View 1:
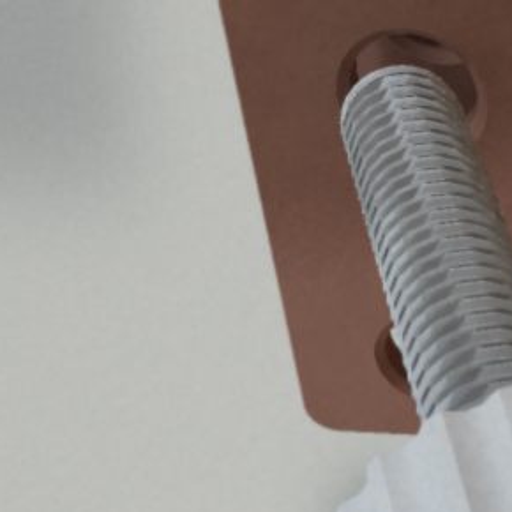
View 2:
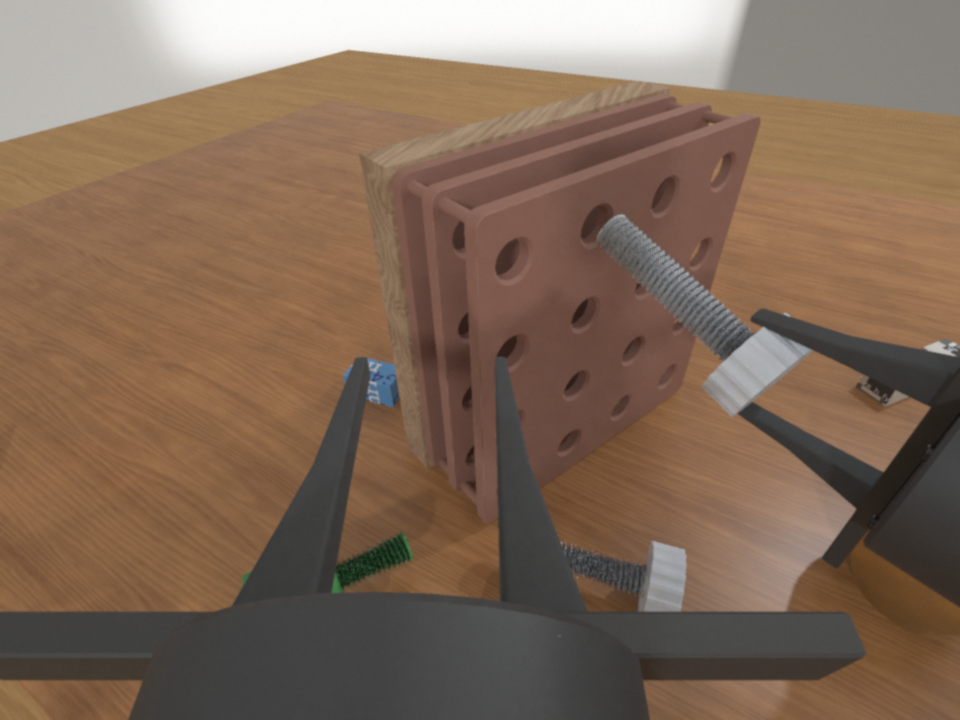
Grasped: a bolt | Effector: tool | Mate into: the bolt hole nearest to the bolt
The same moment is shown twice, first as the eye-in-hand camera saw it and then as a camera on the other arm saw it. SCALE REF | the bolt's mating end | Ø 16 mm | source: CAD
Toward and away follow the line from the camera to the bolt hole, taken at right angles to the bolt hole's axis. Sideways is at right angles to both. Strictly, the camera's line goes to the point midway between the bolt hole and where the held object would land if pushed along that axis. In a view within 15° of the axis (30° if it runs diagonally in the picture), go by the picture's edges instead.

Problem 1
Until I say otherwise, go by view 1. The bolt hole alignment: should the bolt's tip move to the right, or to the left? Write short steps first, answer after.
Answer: Tip at (400, 119), bolt hole at (412, 100)
Gap along the axis ≈ 6.1 mm
Pushed straight in, it lands at (407, 94)
Its miss has a component of 6.4 px to the left
Scale that way ≈ 7.85 px/mm
Offset = 6.4 / 7.85 = 0.8 mm
So: Right
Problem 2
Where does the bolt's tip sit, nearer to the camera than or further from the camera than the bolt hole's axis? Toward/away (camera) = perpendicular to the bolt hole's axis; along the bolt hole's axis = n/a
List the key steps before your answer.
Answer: View 1: tip at (400, 119), bolt hole at (412, 100)
View 2: tip at (610, 229), bolt hole at (597, 226)
Let g be the gap along the axis, d the offset away from view 1's camera, and s the offset to the right in view 1
s ≈ -0.8 mm
In view 1 it looks 2.7 mm out along the axis: 0.53 g + 0.85 d = 2.7
In view 2 it looks 5.3 mm out along the axis: 0.82 g - 0.55 d + 0.14 s = 5.3
Solving: g = 6.2 mm, d = -0.7 mm
So: Nearer
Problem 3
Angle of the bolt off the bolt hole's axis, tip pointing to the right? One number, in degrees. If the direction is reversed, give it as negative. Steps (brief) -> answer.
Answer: Tip at (400, 119)
50 mm back along its center line: (486, 377)
If it were straight, that would be at (331, 382)
The difference has a component of 147.6 px to the right
At about 9.84 px/mm, that's 147.6 / 9.84 = 15.0 mm
Its rear end leans asin(15.0 / 50) = 17° that way, so its tip points to the left
So: -17
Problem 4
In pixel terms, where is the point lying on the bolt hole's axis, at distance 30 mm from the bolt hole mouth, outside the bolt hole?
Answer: (377, 236)
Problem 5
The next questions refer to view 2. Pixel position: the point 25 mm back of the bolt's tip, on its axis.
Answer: (652, 268)
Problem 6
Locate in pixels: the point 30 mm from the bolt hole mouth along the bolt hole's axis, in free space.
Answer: (655, 252)
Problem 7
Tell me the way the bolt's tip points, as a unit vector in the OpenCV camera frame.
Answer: [-0.58, -0.72, 0.39]
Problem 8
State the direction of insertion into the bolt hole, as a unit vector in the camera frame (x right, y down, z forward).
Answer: [-0.61, -0.50, 0.61]
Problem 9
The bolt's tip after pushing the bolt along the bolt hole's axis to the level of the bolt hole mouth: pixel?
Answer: (599, 224)
